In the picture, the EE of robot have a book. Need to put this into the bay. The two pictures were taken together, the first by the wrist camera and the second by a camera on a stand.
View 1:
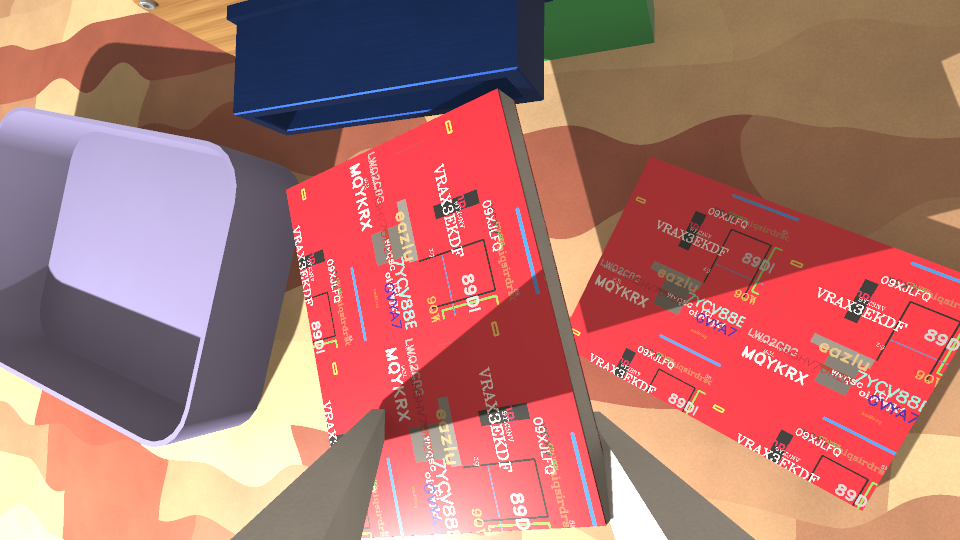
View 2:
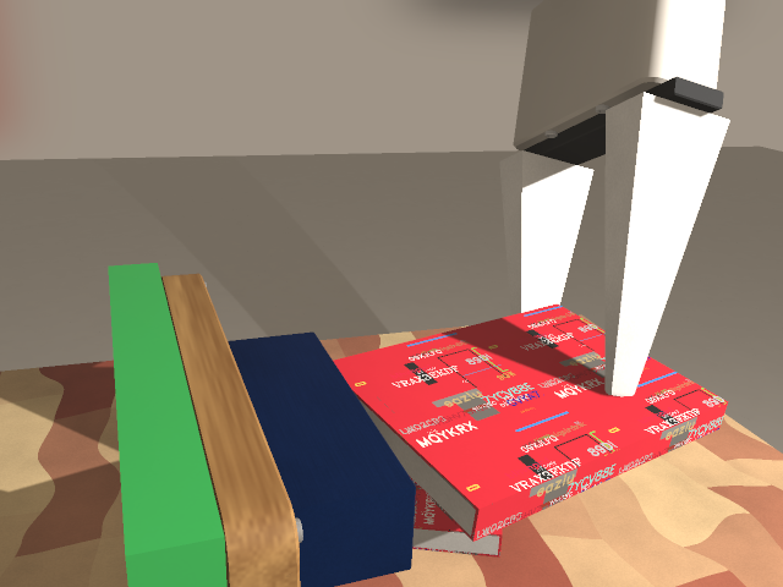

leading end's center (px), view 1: (391, 148)
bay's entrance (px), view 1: (381, 108)
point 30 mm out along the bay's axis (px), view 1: (378, 211)
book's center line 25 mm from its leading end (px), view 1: (407, 229)
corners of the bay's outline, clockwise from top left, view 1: (255, 117), (506, 78), (523, 97), (287, 130)
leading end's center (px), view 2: (389, 441)
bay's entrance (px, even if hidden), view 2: (355, 430)
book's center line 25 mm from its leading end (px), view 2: (457, 419)
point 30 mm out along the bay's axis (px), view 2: (453, 415)
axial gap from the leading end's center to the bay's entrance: 10.4 mm
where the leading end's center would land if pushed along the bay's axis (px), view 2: (354, 447)
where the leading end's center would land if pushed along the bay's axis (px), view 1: (391, 114)
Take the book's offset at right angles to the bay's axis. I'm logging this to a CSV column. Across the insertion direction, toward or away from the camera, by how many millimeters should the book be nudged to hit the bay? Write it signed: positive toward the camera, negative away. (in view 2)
3.1
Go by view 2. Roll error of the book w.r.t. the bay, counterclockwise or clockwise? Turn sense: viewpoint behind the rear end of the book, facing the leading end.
counterclockwise
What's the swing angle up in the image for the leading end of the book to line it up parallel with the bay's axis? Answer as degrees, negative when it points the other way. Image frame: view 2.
8
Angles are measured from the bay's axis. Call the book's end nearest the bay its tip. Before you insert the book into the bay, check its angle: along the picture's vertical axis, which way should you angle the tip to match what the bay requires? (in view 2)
Up
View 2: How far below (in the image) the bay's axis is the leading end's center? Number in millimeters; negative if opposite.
4.6
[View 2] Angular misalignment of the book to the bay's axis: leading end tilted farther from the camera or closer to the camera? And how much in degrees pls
12° closer
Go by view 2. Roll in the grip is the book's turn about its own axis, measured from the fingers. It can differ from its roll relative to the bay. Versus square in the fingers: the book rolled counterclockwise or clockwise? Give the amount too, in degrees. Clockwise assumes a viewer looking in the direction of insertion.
30° counterclockwise
